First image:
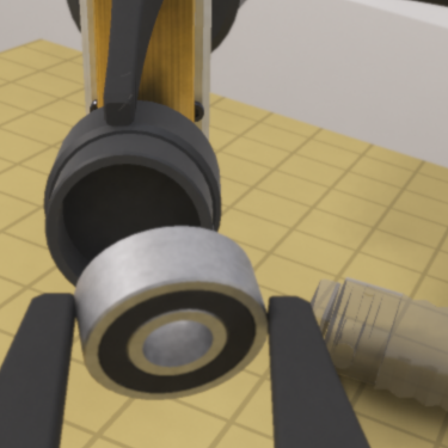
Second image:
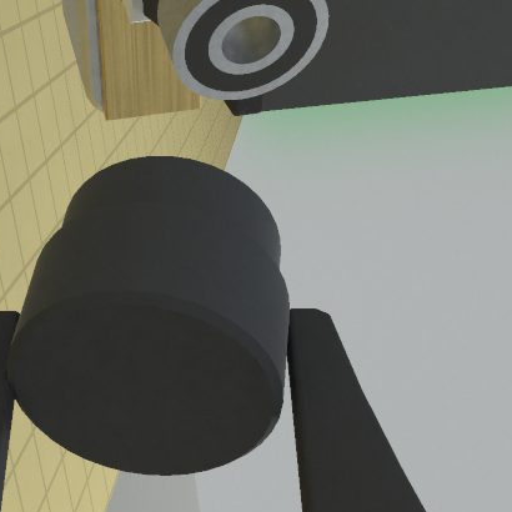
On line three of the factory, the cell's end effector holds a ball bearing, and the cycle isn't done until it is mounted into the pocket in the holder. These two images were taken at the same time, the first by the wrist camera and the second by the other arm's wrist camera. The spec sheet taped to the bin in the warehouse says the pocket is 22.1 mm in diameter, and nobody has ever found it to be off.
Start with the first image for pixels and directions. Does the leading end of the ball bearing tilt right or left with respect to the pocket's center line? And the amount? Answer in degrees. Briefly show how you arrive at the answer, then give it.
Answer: Leading end at [164, 292]
10 mm back along its center line: [181, 356]
If it were straight, that would be at [161, 331]
The difference has a component of 22.9 px right
At about 8.87 px/mm, that's 22.9 / 8.87 = 2.6 mm
Its rear end leans asin(2.6 / 10) = 15° that way, so its leading end points left
=> Left, 15 deg
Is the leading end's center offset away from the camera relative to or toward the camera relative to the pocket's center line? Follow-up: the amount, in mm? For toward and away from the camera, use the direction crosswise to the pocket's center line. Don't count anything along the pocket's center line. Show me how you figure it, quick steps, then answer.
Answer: The first image: leading end at [164, 292], pocket at [129, 233]
The second image: leading end at [251, 40], pocket at [172, 242]
Let g be the gap along the axis, d the offset away from the first image's camera, and s the offset to the right in the first image
s ≈ 5.8 mm
In the first image it looks 6.2 mm out along the axis: 0.39 g + 0.92 d - 0.04 s = 6.2
In the second image it looks 28.5 mm out along the axis: 0.67 g - 0.2 d + 0.71 s = 28.5
Solving: g = 34.2 mm, d = -7.5 mm
=> Toward, 7.5 mm
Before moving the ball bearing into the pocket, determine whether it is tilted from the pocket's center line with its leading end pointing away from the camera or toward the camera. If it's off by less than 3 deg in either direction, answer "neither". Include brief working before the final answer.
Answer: Leading end at [164, 292]
10 mm back along its center line: [181, 356]
If it were straight, that would be at [161, 331]
The difference has a component of 27.0 px away from the camera
At about 7.78 px/mm, that's 27.0 / 7.78 = 3.5 mm
Its rear end leans asin(3.5 / 10) = 20° that way, so its leading end points toward the camera
=> Toward
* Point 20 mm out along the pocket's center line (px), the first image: [119, 289]
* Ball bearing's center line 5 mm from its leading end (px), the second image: [240, 15]
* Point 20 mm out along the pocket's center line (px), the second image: [191, 140]
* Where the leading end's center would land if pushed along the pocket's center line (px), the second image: [228, 202]
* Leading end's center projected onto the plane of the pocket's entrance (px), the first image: [172, 193]
